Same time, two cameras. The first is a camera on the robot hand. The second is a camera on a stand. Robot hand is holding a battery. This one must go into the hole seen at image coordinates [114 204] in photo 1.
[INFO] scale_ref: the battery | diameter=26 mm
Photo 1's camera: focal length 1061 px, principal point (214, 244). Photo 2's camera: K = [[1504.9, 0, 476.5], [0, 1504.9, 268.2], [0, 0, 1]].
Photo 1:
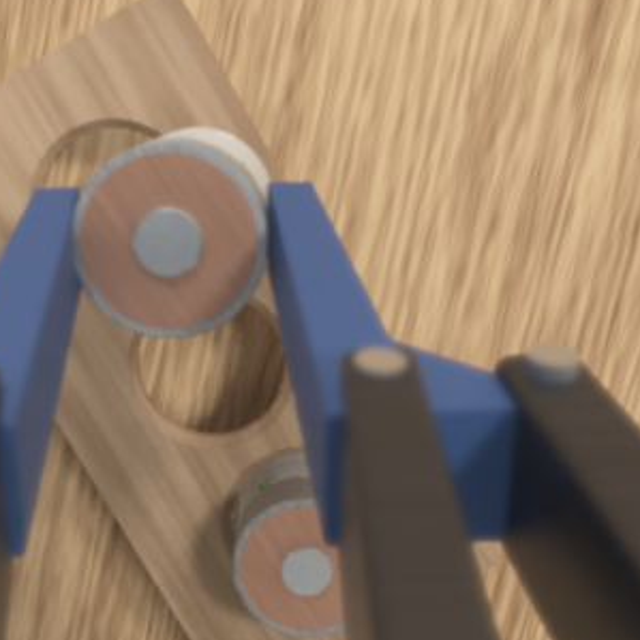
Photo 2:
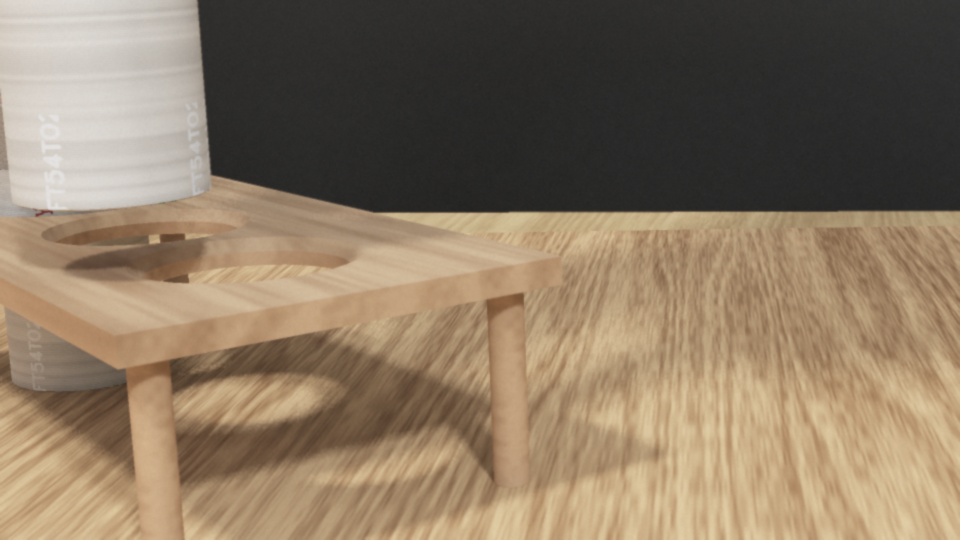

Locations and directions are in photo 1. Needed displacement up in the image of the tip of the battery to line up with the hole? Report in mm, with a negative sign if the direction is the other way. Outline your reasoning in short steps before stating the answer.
Leading end at (199, 201), hole at (114, 204)
Gap along the axis ≈ 9.9 mm
Pushed straight in, it lands at (203, 195)
Its miss has a component of 10.2 px up in the image
Scale that way ≈ 5.34 px/mm
Offset = 10.2 / 5.34 = 1.9 mm
Answer: -1.9
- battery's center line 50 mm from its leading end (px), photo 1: (168, 241)
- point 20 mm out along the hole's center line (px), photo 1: (95, 218)
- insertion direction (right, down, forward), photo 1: [0.06, -0.15, 0.99]
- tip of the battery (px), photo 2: (113, 195)
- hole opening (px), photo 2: (245, 258)
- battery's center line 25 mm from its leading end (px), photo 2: (96, 6)
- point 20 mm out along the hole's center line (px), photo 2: (234, 112)
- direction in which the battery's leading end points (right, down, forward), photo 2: [0.04, 0.98, 0.21]
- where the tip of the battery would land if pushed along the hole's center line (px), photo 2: (120, 267)
